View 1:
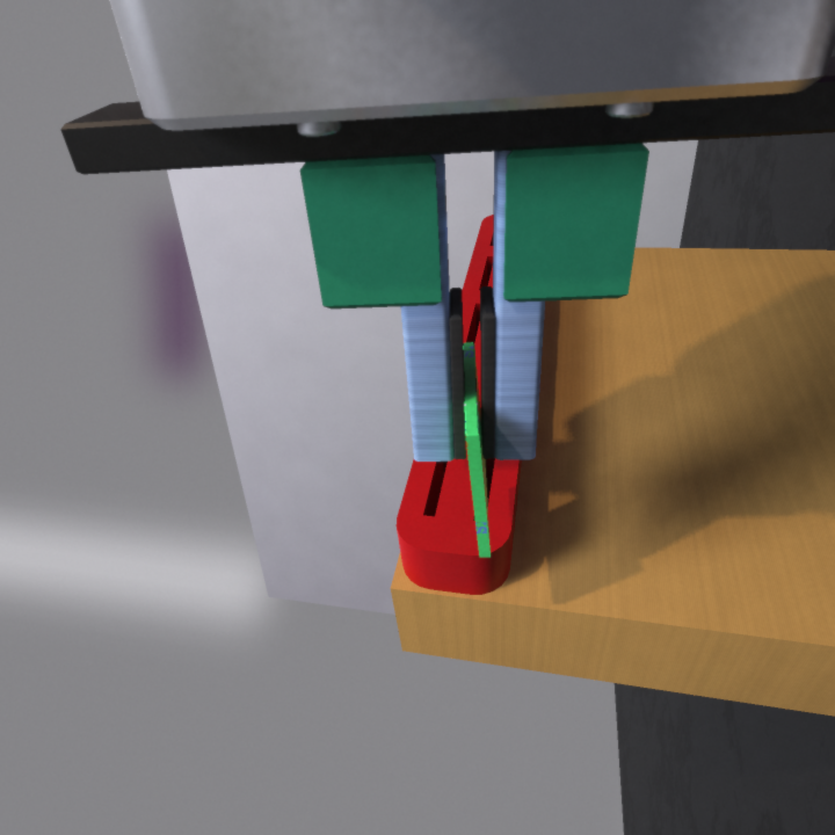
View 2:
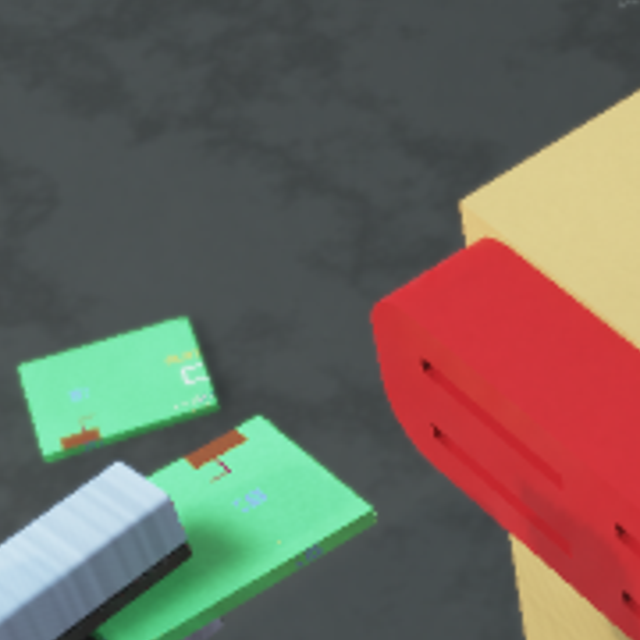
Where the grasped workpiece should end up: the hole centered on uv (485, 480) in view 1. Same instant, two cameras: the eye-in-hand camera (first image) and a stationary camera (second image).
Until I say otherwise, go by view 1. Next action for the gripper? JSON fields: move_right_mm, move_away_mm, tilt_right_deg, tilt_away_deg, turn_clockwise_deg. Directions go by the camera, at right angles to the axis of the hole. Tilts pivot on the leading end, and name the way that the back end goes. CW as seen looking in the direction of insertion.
{"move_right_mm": 0.8, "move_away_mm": 18.6, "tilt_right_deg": 3, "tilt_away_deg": 1, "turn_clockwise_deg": 9}
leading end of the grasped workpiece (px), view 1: [482, 507]
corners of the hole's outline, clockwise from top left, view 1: [486, 444], [497, 444], [485, 521], [473, 520]
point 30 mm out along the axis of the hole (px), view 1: [484, 379]
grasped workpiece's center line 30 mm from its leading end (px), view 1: [471, 393]
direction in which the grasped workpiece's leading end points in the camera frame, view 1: [0.13, 0.73, 0.67]
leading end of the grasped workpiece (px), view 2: [317, 467]
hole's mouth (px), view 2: [500, 489]
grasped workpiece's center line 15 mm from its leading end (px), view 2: [205, 532]
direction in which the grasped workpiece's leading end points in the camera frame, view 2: [0.75, -0.45, 0.48]
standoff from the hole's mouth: 12.2 mm
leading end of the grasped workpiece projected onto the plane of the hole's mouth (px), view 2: [402, 411]
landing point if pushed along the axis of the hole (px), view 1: [483, 544]
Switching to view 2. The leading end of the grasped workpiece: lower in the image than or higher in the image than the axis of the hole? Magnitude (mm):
higher, 13.8 mm
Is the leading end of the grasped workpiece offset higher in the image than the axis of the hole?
yes
